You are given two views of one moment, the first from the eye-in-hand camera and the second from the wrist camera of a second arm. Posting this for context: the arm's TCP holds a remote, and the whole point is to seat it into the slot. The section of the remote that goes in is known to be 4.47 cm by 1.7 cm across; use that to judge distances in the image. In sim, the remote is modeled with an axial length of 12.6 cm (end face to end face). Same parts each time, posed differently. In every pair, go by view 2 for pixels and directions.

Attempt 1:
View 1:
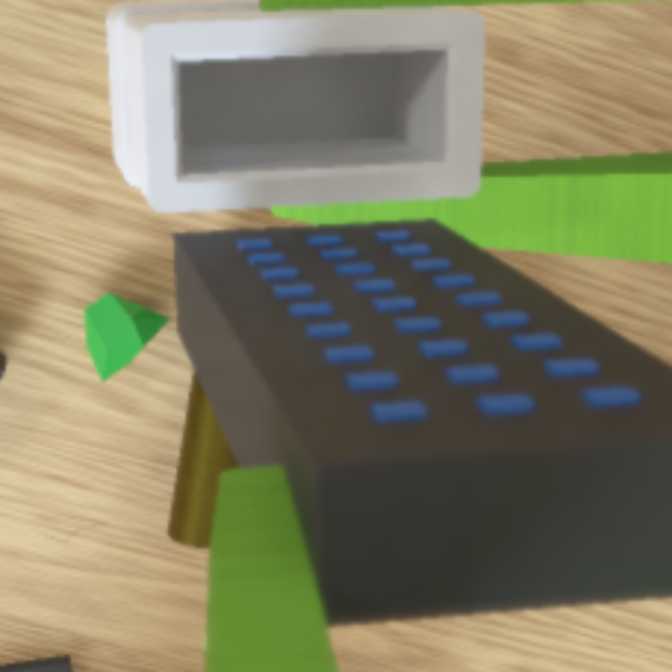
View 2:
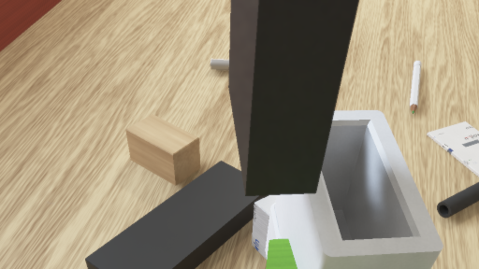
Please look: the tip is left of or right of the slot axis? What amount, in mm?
25.7 mm left

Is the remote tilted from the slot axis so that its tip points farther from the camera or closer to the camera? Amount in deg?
0.0°

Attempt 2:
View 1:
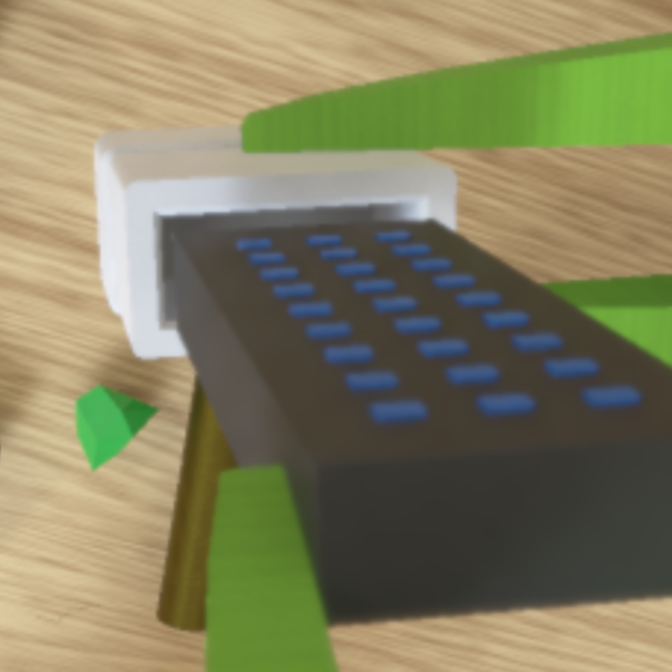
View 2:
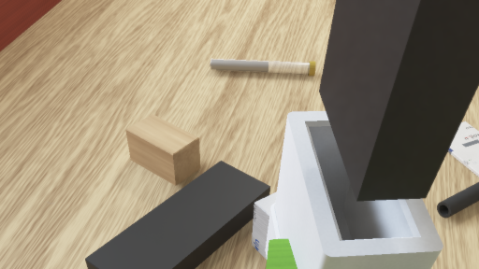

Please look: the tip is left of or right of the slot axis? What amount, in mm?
0.0 mm

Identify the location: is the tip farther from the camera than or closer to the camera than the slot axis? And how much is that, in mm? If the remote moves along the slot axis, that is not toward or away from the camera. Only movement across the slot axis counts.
0.0 mm

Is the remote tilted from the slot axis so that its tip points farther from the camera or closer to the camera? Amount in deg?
0.0°

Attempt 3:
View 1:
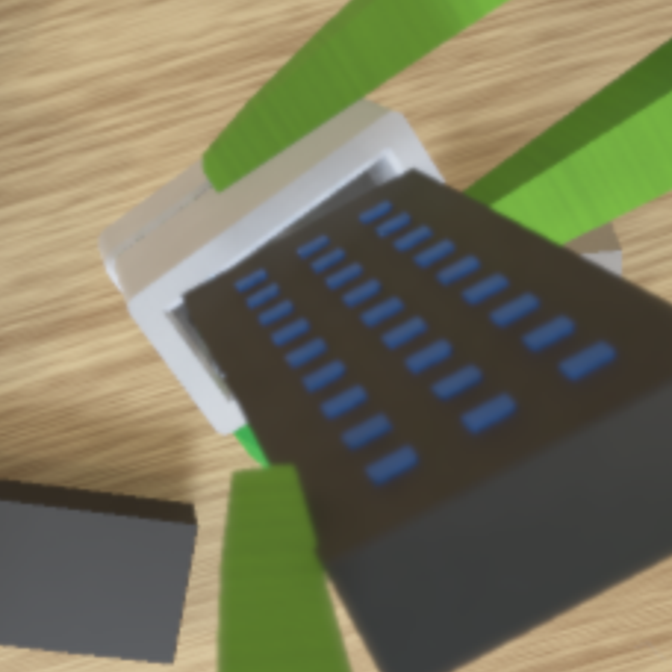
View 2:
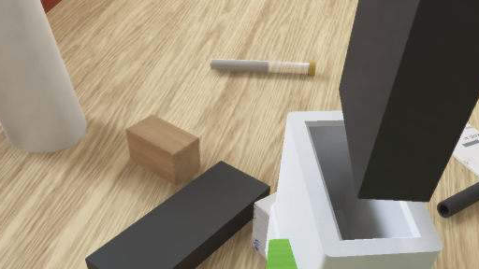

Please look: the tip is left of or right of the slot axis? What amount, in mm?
3.0 mm right

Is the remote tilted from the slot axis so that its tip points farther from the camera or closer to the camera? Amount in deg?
0.0°

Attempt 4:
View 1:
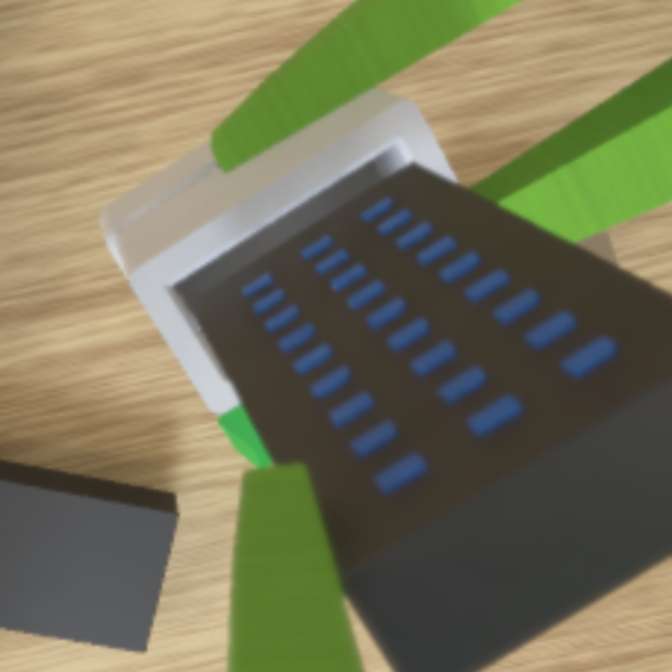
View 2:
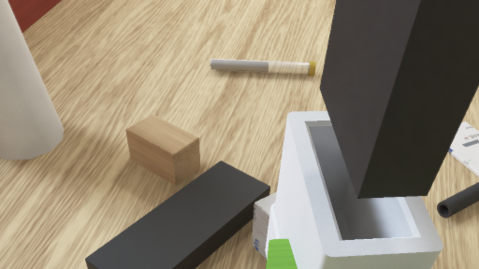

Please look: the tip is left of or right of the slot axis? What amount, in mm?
0.0 mm

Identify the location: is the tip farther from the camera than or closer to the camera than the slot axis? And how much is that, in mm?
0.0 mm

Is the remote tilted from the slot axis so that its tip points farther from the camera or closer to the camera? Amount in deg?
0.1° farther

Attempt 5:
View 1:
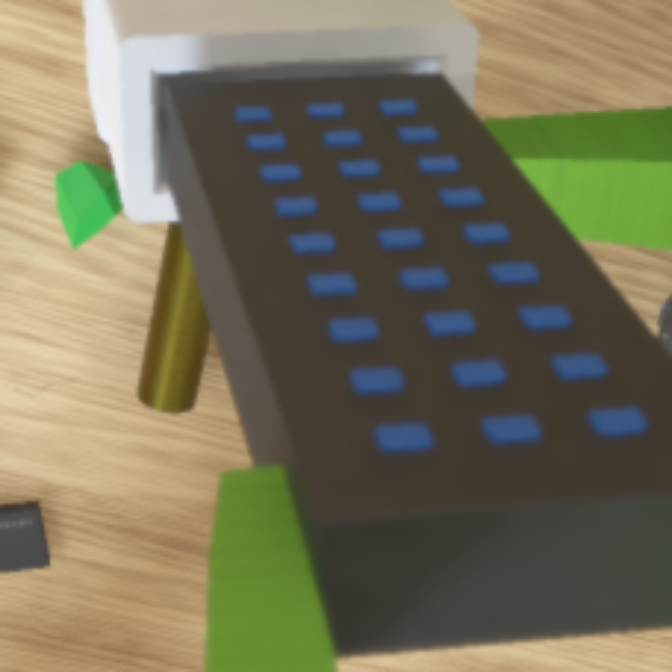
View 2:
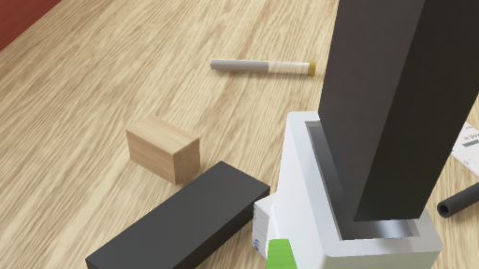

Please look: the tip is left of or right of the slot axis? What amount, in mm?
0.7 mm right

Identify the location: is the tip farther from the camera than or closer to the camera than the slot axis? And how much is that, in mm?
0.4 mm farther

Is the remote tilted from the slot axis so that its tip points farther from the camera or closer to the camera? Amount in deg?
0.0°
